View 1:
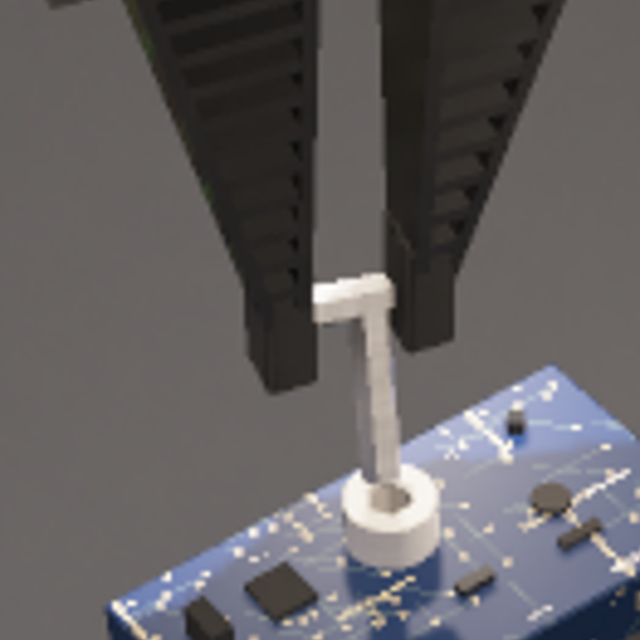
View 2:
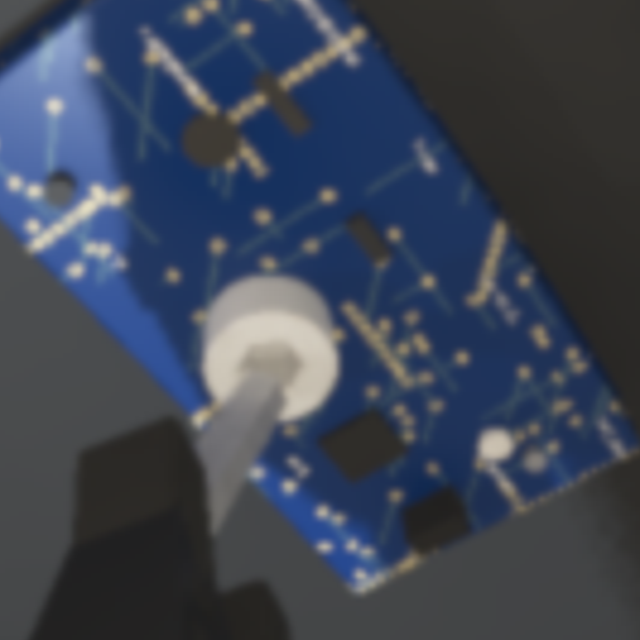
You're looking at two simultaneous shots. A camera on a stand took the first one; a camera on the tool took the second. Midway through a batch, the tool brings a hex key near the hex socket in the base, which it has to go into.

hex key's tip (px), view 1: (381,479)
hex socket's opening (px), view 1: (389,496)
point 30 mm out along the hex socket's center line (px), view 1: (381,369)
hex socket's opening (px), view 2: (271,370)
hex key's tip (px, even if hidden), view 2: (262,391)
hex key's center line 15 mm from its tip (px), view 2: (218,465)
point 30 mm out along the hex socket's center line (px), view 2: (281,529)
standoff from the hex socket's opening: 2.9 mm
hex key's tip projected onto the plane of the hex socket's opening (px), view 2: (261,378)
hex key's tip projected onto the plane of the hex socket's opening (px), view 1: (382,491)
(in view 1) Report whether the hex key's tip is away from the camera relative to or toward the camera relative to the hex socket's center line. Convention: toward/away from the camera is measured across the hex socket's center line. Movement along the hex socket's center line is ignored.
away
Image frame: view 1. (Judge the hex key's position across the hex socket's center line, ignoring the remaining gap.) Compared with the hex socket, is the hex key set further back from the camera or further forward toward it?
Further back
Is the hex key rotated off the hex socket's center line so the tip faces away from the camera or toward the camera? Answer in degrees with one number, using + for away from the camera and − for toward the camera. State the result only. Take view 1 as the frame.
-21
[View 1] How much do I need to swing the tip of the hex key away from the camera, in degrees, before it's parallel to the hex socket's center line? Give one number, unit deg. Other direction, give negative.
21
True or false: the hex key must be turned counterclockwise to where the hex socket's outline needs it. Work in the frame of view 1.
True
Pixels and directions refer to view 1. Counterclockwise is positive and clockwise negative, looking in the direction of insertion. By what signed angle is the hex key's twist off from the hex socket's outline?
-14°
